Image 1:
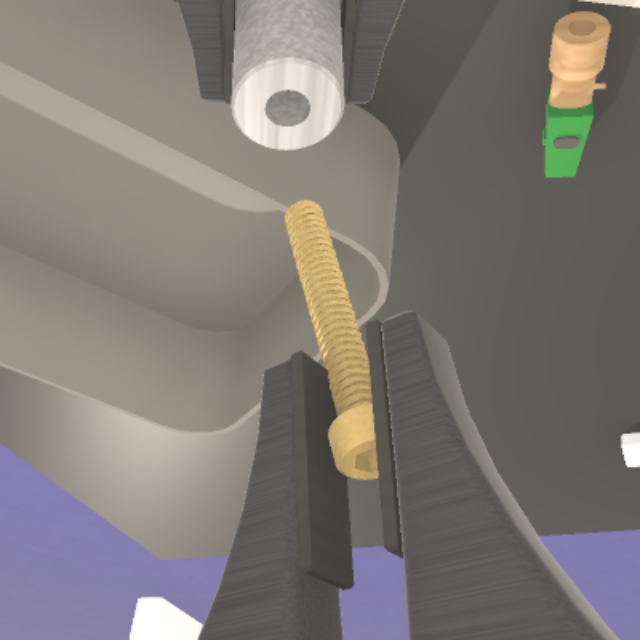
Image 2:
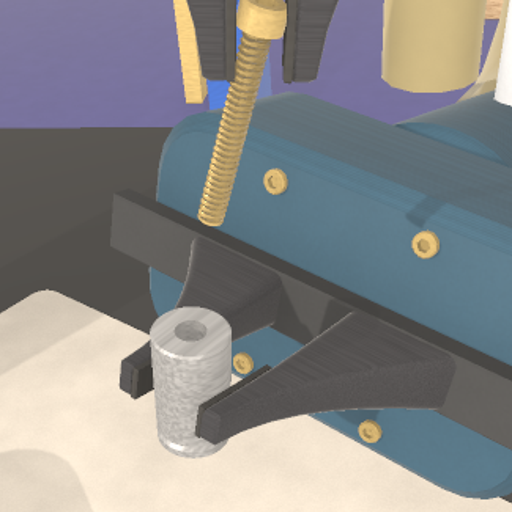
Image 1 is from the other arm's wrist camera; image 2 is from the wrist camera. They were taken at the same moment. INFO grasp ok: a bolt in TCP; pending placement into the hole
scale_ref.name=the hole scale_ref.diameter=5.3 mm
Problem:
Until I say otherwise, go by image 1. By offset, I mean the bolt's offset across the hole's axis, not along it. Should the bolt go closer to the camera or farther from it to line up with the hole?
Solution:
Farther
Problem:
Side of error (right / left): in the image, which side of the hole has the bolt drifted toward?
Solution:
Right
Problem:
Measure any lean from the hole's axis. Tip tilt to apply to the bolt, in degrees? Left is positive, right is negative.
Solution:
-10°
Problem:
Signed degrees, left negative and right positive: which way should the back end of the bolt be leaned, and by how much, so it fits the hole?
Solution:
-10°
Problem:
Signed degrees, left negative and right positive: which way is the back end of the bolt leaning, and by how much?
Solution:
+10°
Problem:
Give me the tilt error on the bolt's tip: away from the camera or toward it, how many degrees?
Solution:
Away from the camera, 8°
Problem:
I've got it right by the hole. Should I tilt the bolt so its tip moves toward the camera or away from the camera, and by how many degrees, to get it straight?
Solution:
Tip toward the camera, 8°
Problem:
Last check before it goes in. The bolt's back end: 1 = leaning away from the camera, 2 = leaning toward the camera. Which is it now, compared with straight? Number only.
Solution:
2
